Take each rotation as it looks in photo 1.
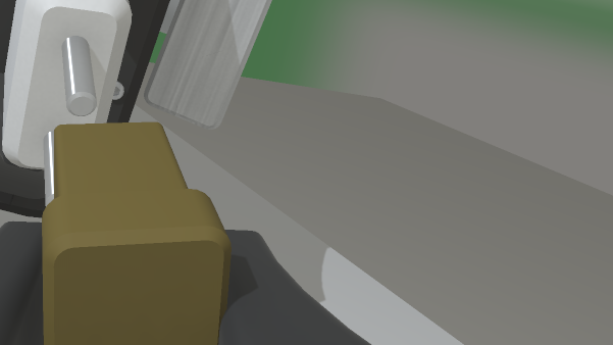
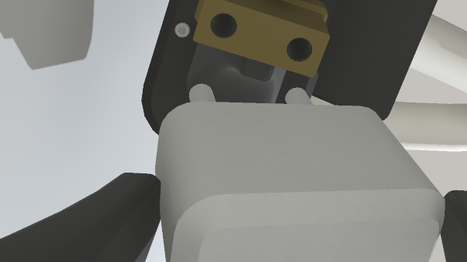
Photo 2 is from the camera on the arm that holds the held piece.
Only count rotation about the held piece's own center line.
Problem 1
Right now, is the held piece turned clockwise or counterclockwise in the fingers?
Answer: counterclockwise
